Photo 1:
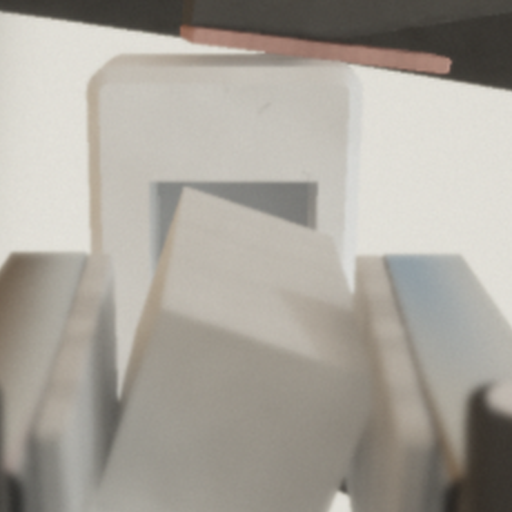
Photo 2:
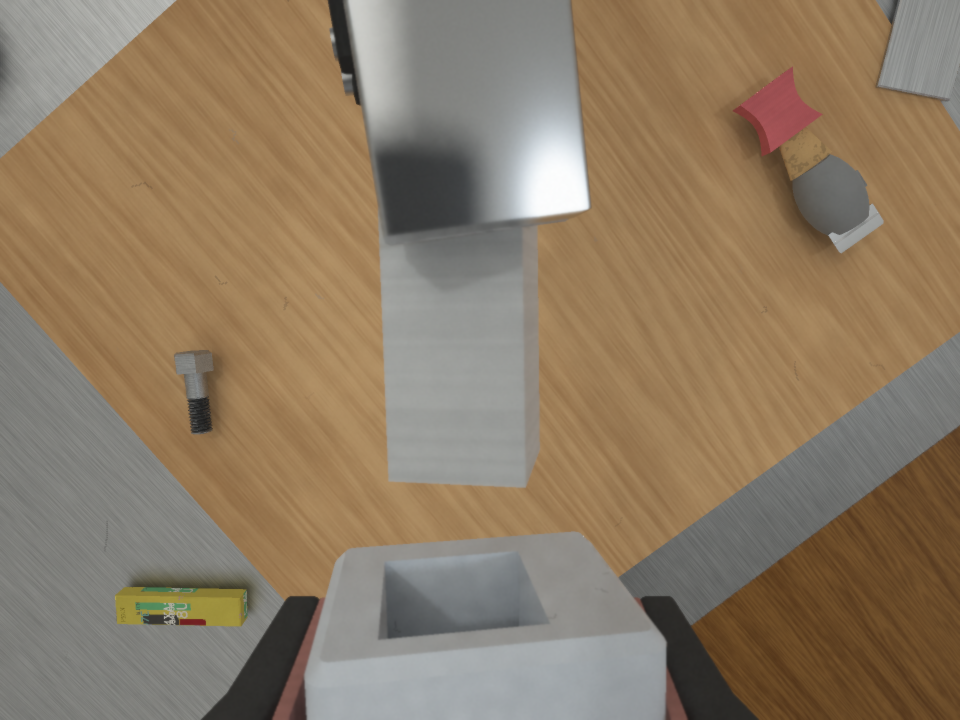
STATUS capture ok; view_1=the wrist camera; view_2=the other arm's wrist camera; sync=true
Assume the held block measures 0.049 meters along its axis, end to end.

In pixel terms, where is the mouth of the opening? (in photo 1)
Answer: [232, 263]
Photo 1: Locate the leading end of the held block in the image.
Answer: [232, 282]
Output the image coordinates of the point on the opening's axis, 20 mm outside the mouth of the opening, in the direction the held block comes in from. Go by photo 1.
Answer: [231, 306]
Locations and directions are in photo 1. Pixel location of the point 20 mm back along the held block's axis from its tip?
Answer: [232, 334]
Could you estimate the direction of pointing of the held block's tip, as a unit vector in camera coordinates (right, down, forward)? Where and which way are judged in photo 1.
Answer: [0.05, -0.31, 0.95]
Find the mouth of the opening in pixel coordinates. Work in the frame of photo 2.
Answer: [458, 589]
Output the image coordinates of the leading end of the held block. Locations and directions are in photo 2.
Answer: [470, 464]
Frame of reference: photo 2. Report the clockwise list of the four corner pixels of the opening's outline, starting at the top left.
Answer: [384, 561], [517, 551], [550, 623], [377, 640]
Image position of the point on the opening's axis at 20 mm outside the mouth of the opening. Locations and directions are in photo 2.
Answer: [454, 448]
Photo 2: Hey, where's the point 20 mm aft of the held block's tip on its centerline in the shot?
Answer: [467, 317]
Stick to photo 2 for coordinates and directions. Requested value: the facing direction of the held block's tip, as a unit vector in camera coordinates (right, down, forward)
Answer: [0.02, 0.99, 0.11]
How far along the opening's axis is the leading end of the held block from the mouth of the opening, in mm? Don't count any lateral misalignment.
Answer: 17.7 mm
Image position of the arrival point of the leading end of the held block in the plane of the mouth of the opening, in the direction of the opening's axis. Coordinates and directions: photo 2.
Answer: [473, 587]
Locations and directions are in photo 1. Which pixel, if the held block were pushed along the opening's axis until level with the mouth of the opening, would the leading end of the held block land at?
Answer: [232, 246]
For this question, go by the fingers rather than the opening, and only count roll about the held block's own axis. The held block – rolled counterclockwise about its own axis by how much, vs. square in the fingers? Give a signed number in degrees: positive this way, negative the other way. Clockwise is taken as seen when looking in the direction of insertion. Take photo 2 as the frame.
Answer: -19
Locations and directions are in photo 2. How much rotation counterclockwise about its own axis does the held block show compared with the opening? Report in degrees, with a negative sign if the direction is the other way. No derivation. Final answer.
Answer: -19
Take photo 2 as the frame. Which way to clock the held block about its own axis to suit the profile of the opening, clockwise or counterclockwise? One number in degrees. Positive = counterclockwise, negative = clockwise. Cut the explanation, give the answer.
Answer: 19
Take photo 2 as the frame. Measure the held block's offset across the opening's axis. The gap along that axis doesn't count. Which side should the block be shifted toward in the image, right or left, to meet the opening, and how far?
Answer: Left, 2.2 mm
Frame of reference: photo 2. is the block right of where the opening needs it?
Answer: yes
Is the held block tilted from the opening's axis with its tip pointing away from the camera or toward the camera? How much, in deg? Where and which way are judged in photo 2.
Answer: 0 degrees
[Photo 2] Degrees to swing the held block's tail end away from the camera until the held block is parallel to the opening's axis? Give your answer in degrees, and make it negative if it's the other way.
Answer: 0
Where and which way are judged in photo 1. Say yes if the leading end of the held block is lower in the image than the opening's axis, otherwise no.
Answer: no
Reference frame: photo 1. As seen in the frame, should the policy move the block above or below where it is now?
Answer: Below
